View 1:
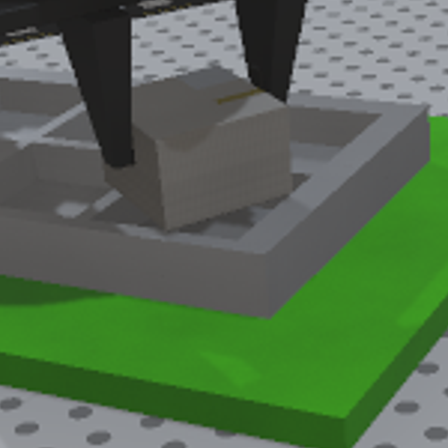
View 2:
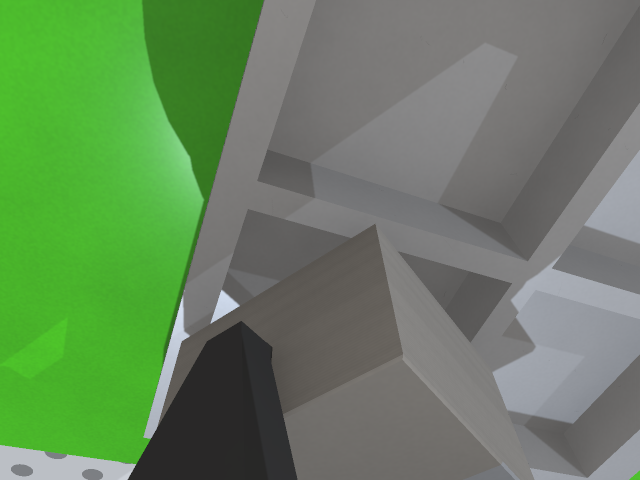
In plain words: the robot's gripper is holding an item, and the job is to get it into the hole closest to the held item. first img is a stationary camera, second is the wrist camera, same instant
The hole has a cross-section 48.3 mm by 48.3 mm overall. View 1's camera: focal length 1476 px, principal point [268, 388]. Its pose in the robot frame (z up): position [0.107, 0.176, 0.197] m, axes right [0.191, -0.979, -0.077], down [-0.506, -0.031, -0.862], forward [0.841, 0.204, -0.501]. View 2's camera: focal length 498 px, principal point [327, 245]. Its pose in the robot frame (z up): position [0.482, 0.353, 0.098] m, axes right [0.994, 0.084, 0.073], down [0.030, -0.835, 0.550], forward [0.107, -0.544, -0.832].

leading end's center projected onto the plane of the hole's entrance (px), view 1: [198, 196]
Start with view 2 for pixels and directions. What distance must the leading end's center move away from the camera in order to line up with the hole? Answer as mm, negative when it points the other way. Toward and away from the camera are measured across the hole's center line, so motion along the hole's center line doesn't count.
1.4
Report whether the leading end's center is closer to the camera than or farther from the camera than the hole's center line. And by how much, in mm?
1.4 mm closer
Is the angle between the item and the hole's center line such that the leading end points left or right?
right
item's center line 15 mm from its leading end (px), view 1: [193, 140]
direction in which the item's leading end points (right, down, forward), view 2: [-0.03, -0.57, 0.82]
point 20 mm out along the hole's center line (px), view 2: [348, 442]
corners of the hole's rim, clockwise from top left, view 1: [89, 219], [173, 158], [312, 175], [237, 240]
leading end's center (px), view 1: [197, 188]
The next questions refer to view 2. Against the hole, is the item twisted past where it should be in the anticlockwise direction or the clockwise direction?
clockwise
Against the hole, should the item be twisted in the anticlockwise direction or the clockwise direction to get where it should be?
anticlockwise
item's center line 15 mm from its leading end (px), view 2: [347, 424]
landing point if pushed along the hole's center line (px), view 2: [340, 343]
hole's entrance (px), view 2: [337, 349]
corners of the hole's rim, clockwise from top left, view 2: [247, 208], [512, 283], [398, 445], [182, 408]
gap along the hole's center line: 2.5 mm
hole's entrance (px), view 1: [203, 196]
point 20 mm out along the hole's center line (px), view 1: [196, 131]
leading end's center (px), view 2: [341, 353]
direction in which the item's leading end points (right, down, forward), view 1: [0.06, 0.84, 0.54]
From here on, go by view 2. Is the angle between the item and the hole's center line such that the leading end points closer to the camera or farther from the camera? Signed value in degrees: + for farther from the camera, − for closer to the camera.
-0.9
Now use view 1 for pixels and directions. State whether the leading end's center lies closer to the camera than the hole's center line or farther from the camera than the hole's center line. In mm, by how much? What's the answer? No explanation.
0.9 mm farther
